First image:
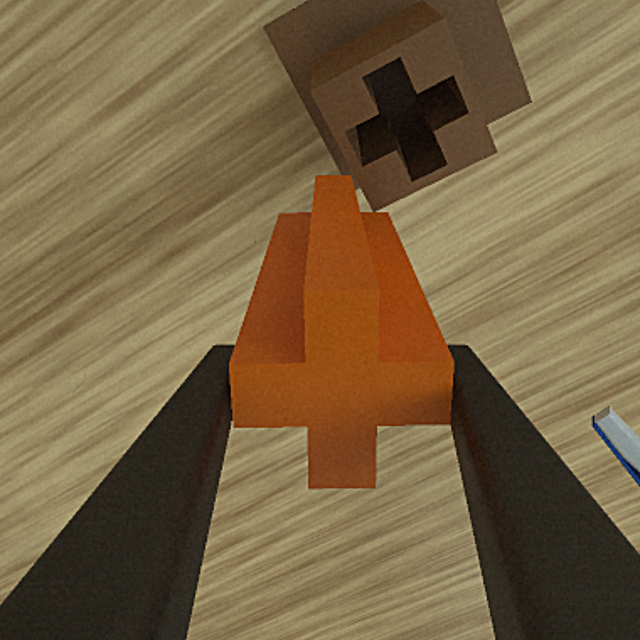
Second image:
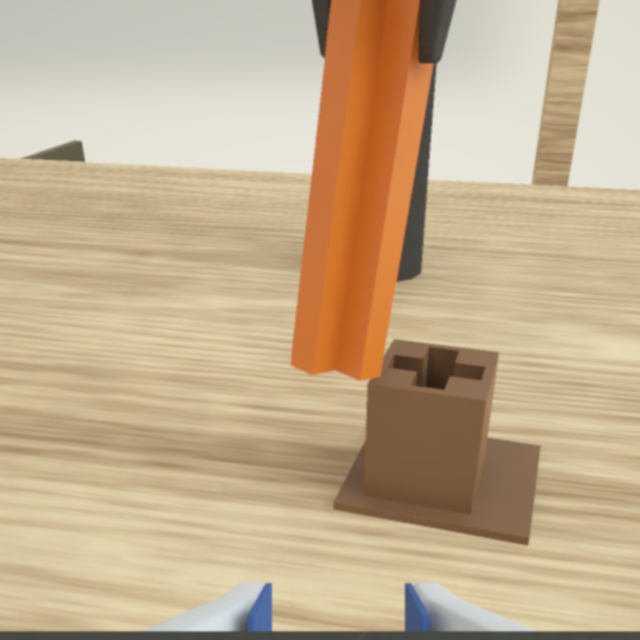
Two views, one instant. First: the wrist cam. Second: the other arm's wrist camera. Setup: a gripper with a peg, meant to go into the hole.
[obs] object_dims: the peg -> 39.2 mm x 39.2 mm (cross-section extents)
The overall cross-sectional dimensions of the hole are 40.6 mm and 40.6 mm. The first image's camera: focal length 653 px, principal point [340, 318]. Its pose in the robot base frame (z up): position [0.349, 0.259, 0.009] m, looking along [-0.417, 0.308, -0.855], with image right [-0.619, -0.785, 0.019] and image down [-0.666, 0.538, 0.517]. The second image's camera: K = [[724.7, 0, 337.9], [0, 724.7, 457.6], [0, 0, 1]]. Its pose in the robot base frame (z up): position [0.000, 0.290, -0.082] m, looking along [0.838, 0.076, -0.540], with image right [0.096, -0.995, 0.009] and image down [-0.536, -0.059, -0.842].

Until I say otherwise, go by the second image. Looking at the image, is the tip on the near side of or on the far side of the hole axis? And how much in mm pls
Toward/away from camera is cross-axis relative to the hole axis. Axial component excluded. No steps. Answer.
near side, 12.6 mm
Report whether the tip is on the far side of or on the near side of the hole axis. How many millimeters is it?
near side, 12.6 mm
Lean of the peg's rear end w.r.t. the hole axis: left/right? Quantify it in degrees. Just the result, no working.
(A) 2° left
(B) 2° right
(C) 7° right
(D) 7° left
C
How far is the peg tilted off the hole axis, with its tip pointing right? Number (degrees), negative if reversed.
-7
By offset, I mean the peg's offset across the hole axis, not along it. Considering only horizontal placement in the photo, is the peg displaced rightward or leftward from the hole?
It's displaced leftward.
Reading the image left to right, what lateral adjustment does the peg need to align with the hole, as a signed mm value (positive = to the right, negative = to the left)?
+42.9 mm
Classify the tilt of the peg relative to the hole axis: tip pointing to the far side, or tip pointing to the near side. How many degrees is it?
near side, 8°
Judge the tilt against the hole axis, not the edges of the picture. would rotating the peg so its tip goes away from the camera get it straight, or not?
yes
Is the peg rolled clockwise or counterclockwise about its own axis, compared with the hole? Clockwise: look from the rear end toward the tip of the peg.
clockwise
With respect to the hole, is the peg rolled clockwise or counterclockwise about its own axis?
clockwise
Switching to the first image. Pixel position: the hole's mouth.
[406, 122]
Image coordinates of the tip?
[333, 229]
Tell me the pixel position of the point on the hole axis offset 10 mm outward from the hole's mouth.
[409, 130]
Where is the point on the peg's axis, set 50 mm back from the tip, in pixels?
[335, 268]
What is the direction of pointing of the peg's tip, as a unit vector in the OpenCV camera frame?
[-0.02, -0.35, 0.94]
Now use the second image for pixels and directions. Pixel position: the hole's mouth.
[436, 367]
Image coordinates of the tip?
[334, 363]
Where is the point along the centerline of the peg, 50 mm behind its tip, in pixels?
[352, 240]
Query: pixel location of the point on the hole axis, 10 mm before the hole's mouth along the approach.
[438, 345]
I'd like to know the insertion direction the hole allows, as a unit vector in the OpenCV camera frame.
[-0.01, 0.84, 0.54]
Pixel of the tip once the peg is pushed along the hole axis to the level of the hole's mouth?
[334, 375]
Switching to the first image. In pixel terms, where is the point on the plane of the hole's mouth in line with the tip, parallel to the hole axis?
[333, 223]
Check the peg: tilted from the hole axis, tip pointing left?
yes
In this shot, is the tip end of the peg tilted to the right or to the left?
It's tilted to the left.
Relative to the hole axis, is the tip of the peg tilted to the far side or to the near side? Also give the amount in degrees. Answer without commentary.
far side, 10°
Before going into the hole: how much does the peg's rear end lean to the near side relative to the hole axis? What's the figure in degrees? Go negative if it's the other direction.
10
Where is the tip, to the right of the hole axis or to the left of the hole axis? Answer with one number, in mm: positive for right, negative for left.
-31.5
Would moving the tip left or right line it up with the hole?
right
